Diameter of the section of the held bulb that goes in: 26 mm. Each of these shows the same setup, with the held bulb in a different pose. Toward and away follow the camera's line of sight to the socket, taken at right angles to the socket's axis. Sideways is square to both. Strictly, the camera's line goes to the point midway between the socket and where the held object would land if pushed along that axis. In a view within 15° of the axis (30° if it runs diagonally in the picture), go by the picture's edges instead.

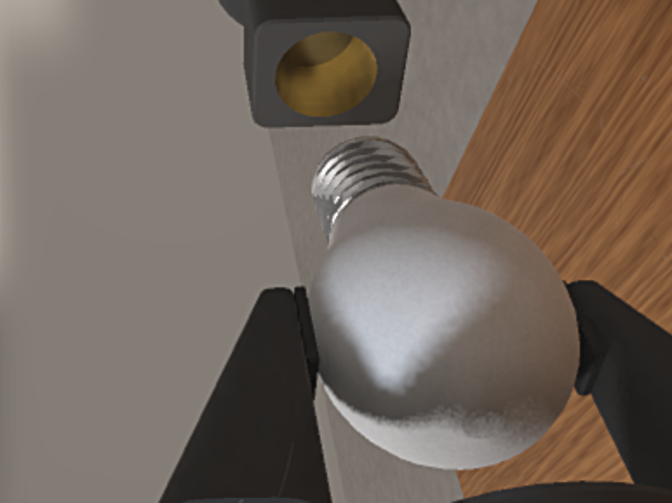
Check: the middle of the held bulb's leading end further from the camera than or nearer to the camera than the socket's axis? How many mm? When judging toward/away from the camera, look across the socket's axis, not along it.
further, 11.0 mm
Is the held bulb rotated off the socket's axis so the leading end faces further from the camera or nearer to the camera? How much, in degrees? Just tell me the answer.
further, 12.9°
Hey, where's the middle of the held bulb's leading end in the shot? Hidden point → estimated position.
(363,182)

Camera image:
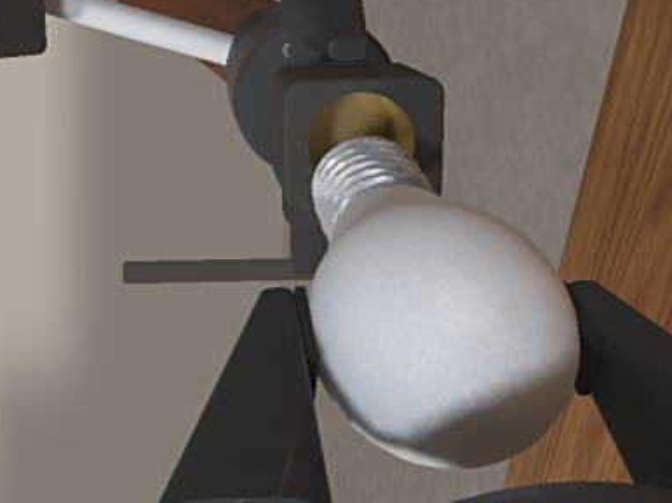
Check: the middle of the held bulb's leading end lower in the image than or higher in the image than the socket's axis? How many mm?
lower, 6.1 mm
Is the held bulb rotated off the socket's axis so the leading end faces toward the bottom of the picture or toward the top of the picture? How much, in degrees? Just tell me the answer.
up, 10.9°
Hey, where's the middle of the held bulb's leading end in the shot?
(363,182)

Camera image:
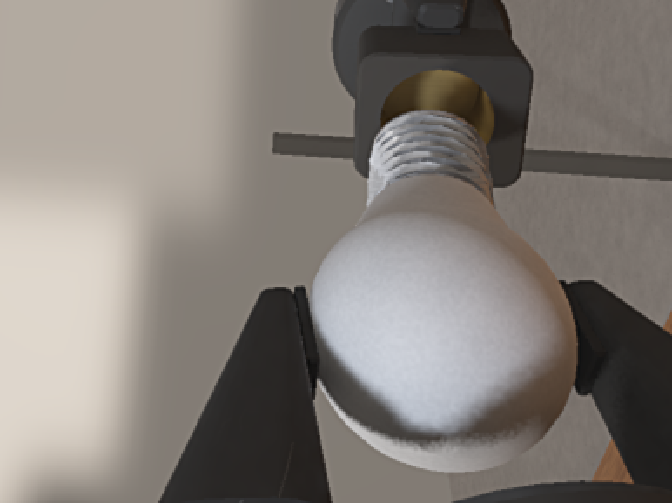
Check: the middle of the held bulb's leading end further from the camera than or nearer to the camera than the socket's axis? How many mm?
further, 1.6 mm
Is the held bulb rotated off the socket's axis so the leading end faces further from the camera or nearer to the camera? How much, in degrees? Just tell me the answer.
nearer, 9.9°
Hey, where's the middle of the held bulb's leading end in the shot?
(427,154)

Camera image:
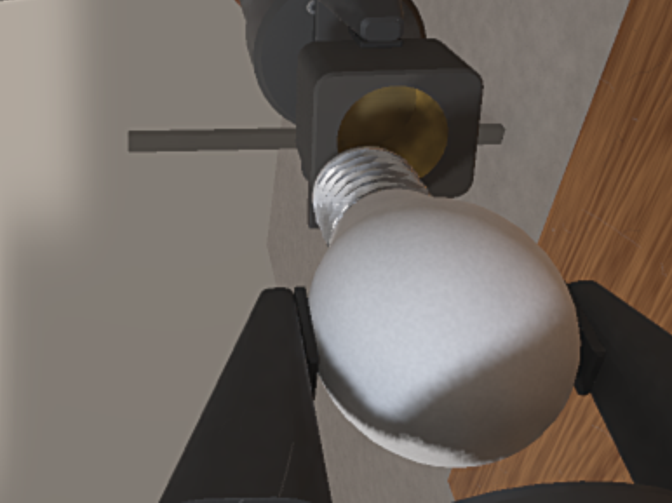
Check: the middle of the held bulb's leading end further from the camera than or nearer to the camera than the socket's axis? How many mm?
further, 5.9 mm
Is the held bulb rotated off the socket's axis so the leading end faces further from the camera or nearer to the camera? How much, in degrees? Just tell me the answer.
further, 2.6°
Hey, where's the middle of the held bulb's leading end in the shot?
(364,193)

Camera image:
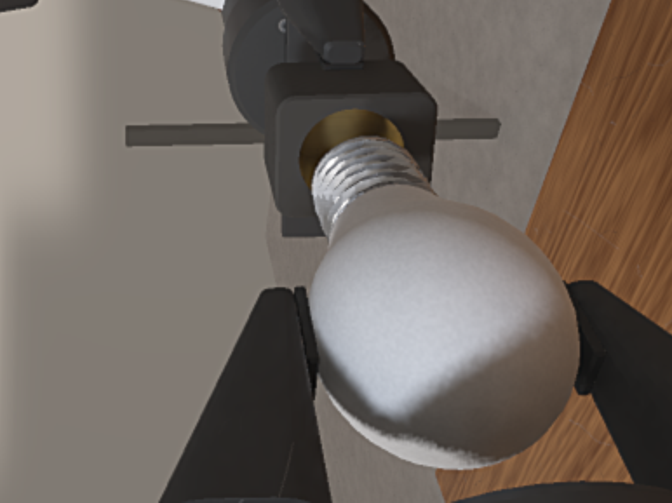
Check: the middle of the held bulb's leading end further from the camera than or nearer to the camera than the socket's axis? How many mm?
0.0 mm
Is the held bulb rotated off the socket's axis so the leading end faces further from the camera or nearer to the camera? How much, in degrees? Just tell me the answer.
0.0°
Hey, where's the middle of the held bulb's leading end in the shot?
(363,182)

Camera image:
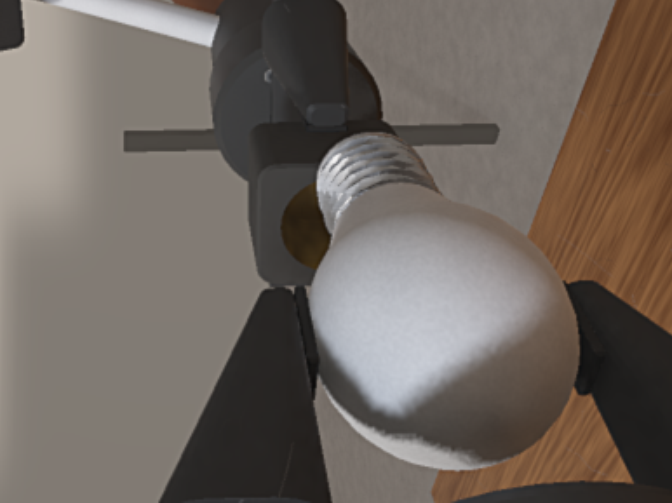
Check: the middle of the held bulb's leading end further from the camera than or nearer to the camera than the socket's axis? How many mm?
nearer, 11.6 mm
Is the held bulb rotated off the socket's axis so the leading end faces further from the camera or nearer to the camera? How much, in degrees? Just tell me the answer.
nearer, 0.9°
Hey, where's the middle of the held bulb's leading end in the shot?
(368,178)

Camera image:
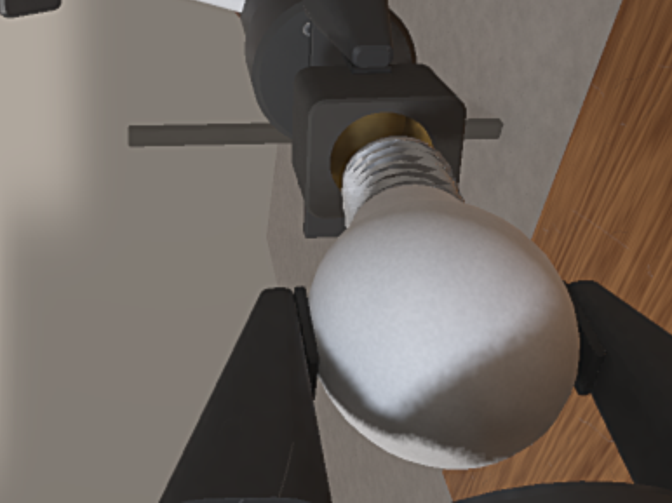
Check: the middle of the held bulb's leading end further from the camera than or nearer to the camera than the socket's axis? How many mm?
nearer, 2.8 mm
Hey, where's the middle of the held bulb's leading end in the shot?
(396,183)

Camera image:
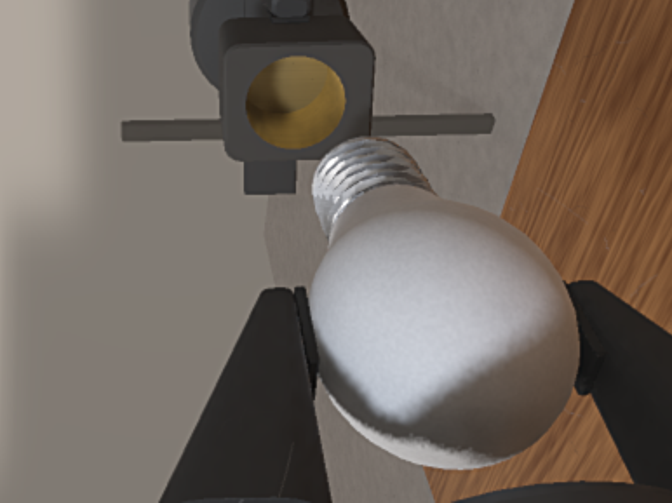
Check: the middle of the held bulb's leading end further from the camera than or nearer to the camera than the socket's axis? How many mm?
further, 13.4 mm
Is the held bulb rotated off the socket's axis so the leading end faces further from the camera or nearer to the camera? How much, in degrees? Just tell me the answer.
0.0°
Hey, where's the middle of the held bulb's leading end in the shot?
(363,182)
